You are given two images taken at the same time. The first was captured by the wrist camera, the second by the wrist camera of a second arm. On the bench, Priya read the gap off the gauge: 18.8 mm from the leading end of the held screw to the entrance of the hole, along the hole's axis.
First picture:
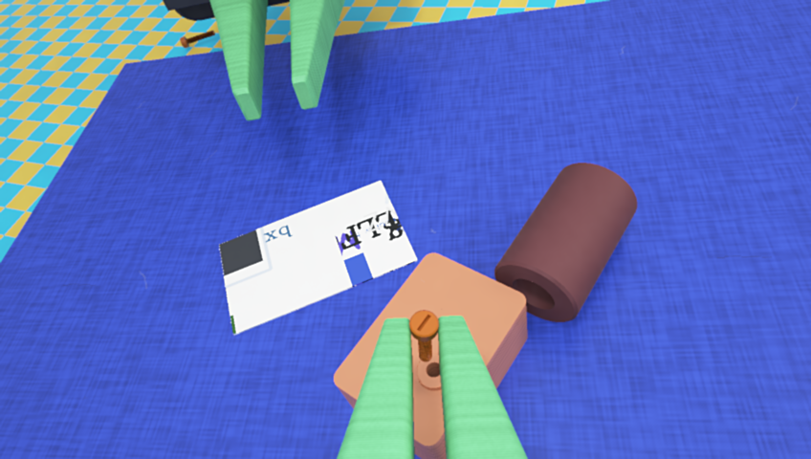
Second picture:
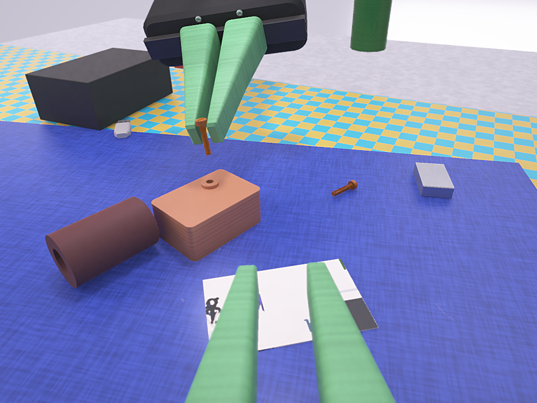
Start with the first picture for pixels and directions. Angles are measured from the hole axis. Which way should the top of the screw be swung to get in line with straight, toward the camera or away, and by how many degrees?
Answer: Away from the camera, 7°
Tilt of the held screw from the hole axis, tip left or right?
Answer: left
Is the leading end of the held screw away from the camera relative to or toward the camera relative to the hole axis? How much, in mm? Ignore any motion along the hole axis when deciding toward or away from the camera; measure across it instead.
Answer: 3.7 mm toward
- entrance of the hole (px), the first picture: (434, 369)
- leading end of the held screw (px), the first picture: (425, 355)
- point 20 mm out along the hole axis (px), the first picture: (423, 342)
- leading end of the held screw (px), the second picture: (208, 154)
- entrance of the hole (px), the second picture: (209, 181)
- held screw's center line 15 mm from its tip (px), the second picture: (203, 132)
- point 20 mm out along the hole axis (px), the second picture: (207, 155)
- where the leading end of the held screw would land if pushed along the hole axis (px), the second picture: (210, 178)
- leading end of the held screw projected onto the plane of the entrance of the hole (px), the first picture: (435, 381)
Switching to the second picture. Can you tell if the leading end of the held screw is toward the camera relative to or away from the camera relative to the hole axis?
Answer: away
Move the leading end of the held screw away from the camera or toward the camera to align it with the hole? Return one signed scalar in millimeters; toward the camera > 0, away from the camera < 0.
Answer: 3.7
